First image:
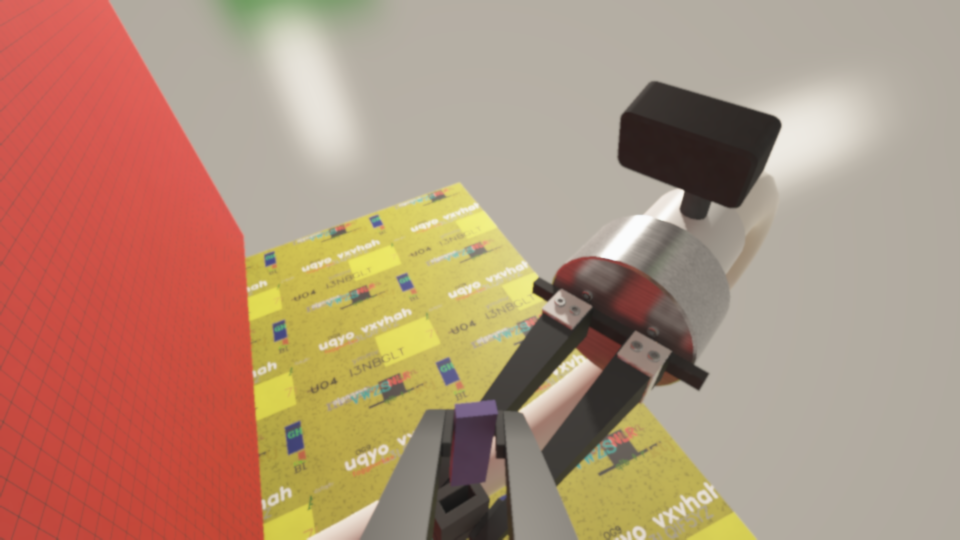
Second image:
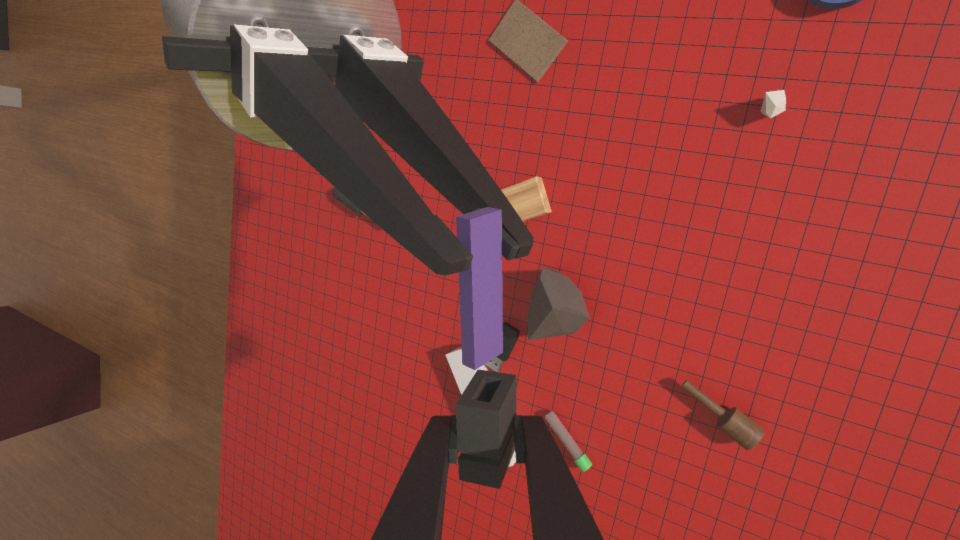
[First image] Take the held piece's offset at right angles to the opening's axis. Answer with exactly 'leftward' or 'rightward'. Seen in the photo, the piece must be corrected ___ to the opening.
leftward
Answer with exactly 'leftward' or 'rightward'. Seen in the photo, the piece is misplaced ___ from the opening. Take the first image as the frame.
rightward
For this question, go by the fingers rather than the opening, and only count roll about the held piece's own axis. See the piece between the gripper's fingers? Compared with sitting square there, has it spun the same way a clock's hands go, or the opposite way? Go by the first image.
It has spun the opposite way to a clock's hands, by 10°.
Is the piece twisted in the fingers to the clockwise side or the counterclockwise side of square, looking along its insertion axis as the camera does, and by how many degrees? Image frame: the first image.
the counterclockwise side, 10 degrees
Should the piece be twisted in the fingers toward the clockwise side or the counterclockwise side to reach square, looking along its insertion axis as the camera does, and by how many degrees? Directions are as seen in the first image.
the clockwise side, 10 degrees
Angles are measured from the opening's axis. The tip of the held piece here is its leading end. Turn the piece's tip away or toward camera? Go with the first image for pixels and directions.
away
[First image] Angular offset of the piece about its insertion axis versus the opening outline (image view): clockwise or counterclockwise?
clockwise
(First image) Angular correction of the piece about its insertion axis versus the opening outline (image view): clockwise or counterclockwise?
counterclockwise
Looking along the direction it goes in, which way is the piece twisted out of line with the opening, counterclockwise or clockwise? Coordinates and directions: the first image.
It's twisted 23° clockwise out of line.
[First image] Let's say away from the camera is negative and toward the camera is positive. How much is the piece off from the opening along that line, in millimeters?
-2.0 mm
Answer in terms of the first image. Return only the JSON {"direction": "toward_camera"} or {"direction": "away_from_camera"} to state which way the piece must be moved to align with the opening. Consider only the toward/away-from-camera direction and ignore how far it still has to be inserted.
{"direction": "toward_camera"}
